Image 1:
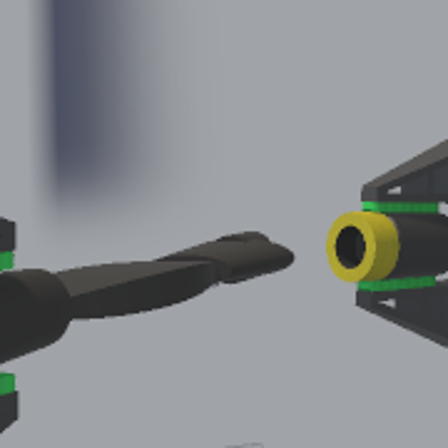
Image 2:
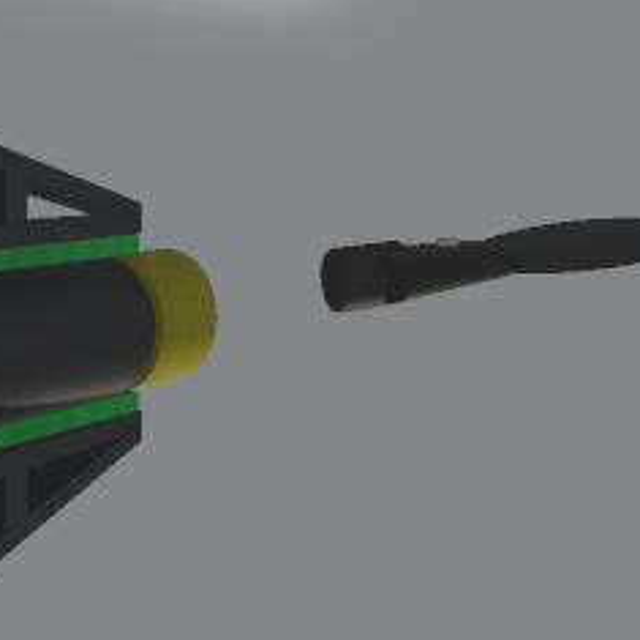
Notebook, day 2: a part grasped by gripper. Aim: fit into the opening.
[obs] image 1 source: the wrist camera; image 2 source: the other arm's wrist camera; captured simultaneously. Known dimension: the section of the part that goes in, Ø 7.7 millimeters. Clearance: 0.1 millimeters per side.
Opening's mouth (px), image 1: (350, 247)
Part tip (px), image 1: (253, 253)
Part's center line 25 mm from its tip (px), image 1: (170, 274)
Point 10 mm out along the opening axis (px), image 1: (307, 248)
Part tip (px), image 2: (333, 281)
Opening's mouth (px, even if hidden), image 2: (167, 313)
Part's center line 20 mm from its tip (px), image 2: (485, 258)
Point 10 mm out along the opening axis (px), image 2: (247, 299)
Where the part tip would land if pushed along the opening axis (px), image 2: (173, 309)
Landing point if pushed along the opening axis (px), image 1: (352, 249)

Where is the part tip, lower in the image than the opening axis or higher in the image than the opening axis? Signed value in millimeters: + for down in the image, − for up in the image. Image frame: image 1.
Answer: 0.5

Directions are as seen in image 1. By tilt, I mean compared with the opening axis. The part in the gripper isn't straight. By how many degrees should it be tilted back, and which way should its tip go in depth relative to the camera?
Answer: 25.6°, tip toward the camera

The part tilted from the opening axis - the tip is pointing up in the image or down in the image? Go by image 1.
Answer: Up

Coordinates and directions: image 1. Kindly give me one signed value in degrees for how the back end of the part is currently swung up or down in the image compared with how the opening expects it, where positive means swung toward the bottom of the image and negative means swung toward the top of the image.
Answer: +5.4°

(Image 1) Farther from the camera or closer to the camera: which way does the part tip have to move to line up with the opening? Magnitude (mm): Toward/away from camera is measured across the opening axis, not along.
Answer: 0.7 mm farther
